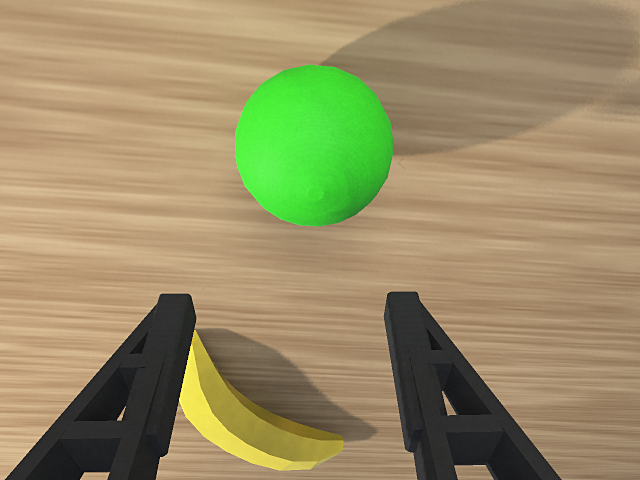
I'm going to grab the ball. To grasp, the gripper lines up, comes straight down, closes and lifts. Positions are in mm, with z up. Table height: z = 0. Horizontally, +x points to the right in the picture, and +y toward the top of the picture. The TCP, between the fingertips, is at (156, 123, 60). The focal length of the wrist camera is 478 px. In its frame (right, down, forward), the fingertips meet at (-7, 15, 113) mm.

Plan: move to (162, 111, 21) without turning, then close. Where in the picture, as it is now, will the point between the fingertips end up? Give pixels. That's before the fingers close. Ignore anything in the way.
(314, 236)

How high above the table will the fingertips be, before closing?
21 mm

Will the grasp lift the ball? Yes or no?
No

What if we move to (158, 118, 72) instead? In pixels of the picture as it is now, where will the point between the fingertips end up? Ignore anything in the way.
(301, 362)

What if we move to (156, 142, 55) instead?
(287, 230)

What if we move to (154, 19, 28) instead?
(298, 409)
